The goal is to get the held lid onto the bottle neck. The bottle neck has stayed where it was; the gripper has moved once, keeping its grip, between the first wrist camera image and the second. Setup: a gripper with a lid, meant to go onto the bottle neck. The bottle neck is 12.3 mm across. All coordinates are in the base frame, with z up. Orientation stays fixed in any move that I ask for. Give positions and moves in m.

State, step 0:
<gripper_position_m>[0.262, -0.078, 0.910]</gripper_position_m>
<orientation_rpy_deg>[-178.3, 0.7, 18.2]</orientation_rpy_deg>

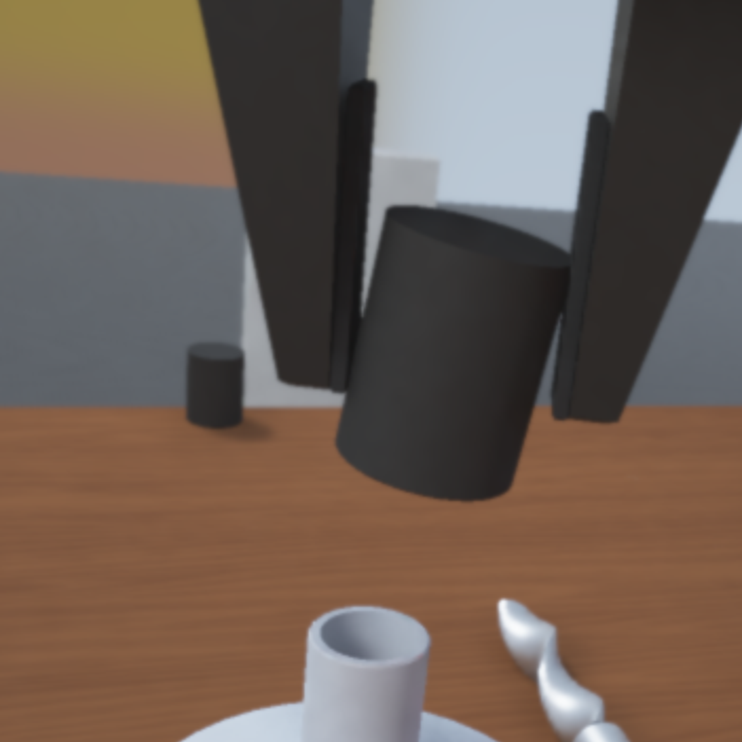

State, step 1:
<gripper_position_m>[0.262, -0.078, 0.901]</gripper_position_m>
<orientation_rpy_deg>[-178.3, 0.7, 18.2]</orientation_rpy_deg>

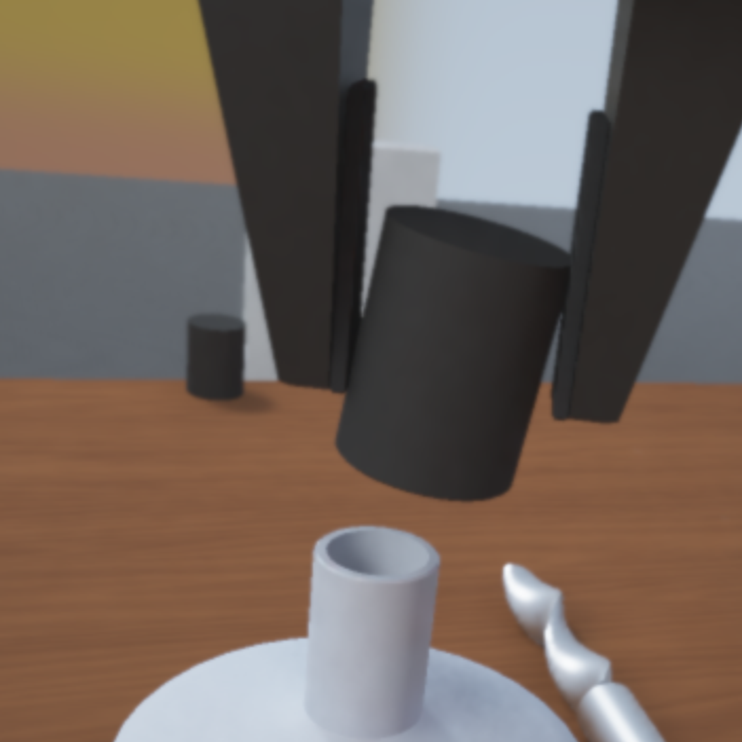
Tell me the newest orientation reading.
[-178.3, 0.7, 18.2]
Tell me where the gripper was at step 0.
[0.262, -0.078, 0.910]
